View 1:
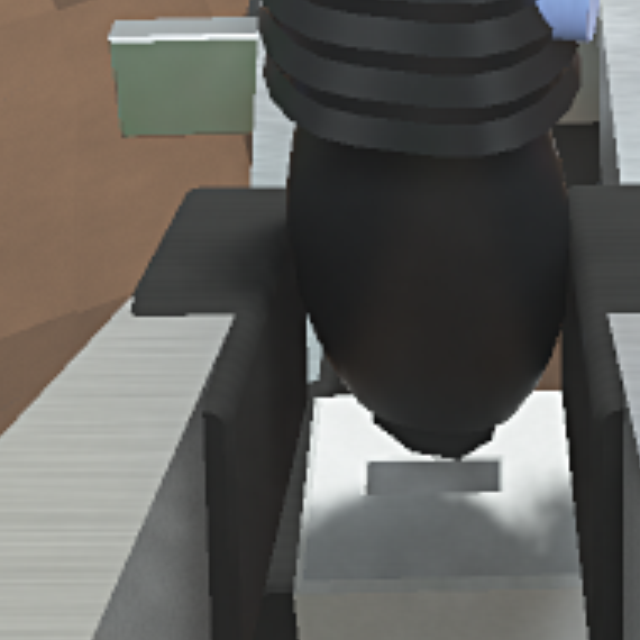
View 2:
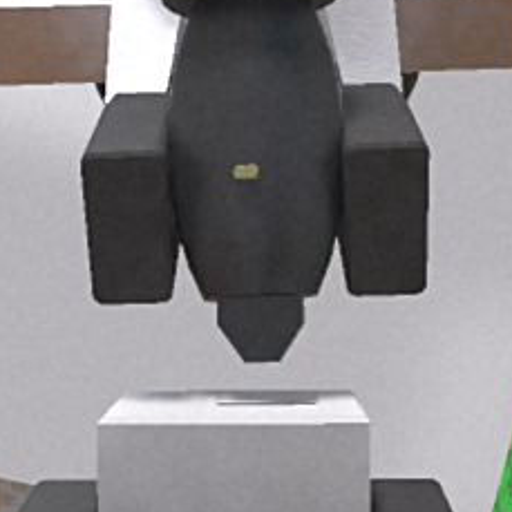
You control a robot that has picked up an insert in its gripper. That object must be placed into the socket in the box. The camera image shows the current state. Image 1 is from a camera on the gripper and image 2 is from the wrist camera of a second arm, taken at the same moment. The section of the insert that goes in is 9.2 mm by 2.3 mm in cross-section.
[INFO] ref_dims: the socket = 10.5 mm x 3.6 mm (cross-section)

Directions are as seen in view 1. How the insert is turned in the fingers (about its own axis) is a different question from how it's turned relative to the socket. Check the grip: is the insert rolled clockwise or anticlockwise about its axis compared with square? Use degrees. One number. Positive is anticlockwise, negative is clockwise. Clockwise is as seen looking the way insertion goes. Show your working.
Across its tip, its midline runs from [412, 447] to [460, 454]
Square in the fingers, that would run from [412, 451] to [461, 451]
So it's rolled about 11° clockwise
=> -11
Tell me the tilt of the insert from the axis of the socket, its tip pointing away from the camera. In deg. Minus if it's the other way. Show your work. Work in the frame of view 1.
If it were straight, the insert would be seen about 46° from end-on
It's seen about 35° from end-on
Its rear end leans 46 - 35 = 11° nearer to the camera, so its tip points further from the camera
=> 11
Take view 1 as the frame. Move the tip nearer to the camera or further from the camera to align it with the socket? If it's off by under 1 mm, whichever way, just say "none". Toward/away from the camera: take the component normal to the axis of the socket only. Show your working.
View 1: tip at [436, 451], socket at [433, 474]
View 2: tip at [262, 362], socket at [267, 402]
Let g be the gap along the axis, d the offset away from view 1's camera, and s the offset to the right in view 1
s ≈ 0.4 mm
In view 1 it looks 1.7 mm out along the axis: 0.72 g + 0.7 d = 1.7
In view 2 it looks 4.3 mm out along the axis: 0.99 g - 0.13 d - 0.01 s = 4.3
Solving: g = 4.1 mm, d = -1.8 mm
=> further
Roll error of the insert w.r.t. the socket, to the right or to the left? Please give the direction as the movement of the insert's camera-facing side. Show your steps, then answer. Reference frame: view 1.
Across its tip, its midline runs from [412, 447] to [460, 454]
Matched to the socket, that would run from [412, 451] to [461, 451]
So it's rolled about 11° to the left
=> left
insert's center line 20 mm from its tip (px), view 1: [430, 281]
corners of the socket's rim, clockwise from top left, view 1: [367, 460], [499, 456], [500, 489], [365, 493]
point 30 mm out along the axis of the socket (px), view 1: [412, 162]
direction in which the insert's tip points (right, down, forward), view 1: [0.01, 0.75, 0.66]
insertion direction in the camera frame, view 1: [0.04, 0.86, 0.51]
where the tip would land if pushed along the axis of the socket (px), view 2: [262, 400]
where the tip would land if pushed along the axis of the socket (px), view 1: [439, 490]
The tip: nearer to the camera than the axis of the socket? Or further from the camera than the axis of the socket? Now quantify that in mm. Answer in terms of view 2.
1.7 mm further
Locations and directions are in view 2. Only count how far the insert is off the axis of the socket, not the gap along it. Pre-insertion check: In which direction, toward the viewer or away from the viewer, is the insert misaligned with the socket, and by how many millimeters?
Away from the viewer, 1.7 mm
